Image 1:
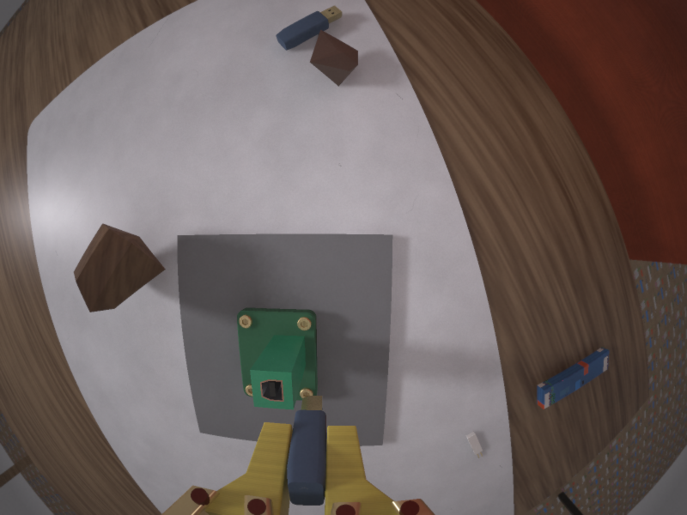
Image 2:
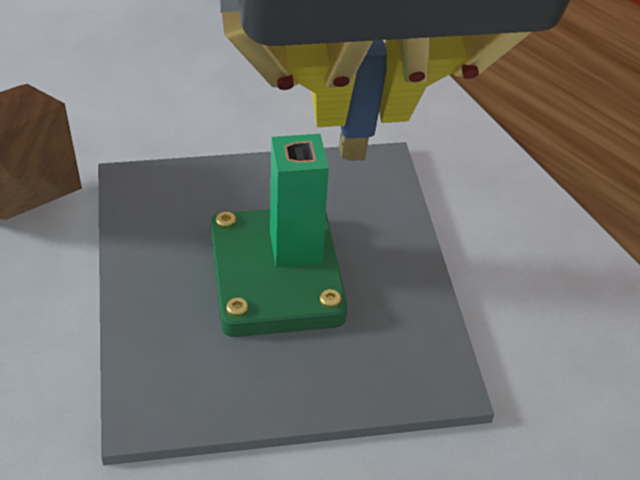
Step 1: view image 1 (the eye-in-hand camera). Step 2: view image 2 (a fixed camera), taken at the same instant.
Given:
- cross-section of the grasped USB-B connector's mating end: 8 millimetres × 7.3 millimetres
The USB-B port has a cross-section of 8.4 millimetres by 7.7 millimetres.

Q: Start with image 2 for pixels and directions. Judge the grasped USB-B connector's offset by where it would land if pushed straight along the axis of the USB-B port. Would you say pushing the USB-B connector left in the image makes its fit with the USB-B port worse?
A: No
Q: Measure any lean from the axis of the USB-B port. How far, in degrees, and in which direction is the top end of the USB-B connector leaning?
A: 3° to the right
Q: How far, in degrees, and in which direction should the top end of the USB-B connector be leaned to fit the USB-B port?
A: 3° to the left
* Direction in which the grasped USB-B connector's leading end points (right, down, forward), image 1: [-0.05, -0.13, 0.99]
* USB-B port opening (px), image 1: (271, 390)
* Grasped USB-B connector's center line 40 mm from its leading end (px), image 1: (306, 484)
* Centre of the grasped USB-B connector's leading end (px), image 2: (351, 152)
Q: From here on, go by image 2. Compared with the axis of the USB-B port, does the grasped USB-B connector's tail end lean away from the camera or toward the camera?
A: Toward
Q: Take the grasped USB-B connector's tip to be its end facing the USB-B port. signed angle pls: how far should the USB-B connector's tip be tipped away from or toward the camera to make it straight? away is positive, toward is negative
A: -4°
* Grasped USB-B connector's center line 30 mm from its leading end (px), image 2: (363, 79)
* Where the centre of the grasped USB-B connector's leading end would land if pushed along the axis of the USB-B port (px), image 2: (351, 156)
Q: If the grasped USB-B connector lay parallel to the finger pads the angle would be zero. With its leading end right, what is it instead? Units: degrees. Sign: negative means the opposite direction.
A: -2
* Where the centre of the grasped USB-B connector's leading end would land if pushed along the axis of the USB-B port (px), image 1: (313, 401)
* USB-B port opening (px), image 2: (299, 152)
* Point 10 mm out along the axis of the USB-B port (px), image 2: (300, 127)
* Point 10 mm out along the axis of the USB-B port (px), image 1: (266, 403)
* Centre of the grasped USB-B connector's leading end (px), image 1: (312, 403)
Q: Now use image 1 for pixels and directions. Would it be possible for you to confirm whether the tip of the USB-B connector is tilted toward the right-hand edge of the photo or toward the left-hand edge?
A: It is tilted toward the left-hand edge.
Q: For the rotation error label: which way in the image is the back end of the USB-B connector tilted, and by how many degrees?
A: Right, 3°
